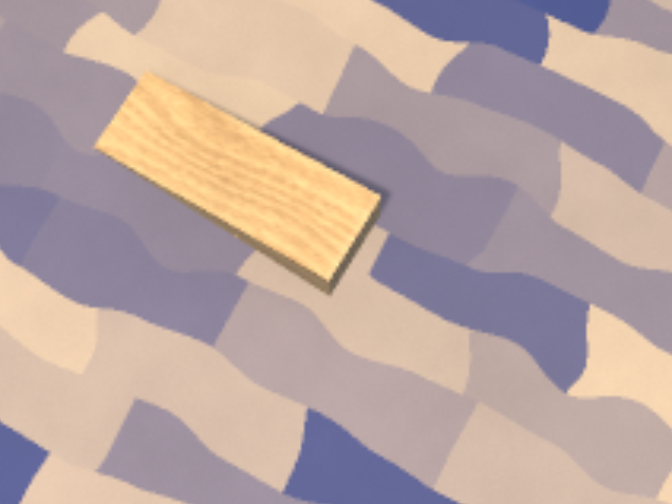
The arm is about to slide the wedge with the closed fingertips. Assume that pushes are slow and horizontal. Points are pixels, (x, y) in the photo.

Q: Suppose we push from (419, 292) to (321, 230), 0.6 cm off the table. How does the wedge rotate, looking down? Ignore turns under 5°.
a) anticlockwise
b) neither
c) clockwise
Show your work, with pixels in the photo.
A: In the photo, it goes mostly left.
The center of mass is at (267, 196).
The push's line passes through the center of mass.
Pushing left, through the center of mass, slides it with almost no turn.
Answer: b
